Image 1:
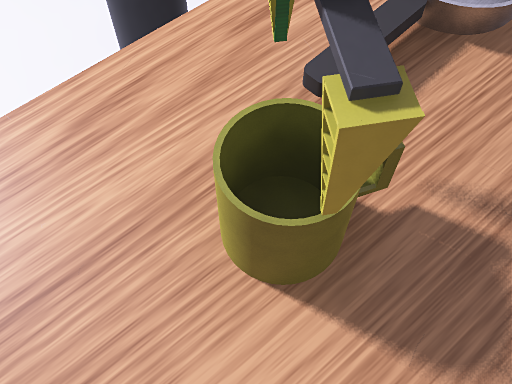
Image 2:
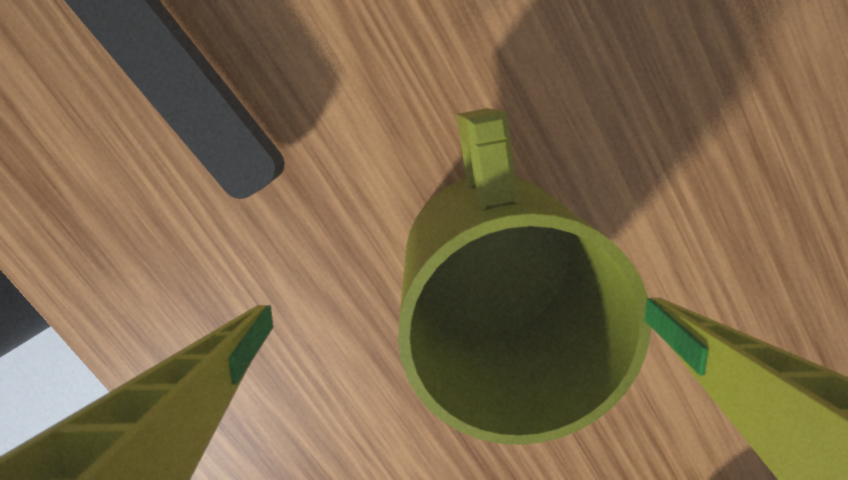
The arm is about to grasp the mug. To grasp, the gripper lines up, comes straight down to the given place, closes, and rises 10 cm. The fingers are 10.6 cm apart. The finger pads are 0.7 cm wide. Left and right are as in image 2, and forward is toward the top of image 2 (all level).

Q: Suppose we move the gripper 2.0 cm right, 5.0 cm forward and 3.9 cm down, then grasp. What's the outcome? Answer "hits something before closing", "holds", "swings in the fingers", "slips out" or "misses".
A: holds
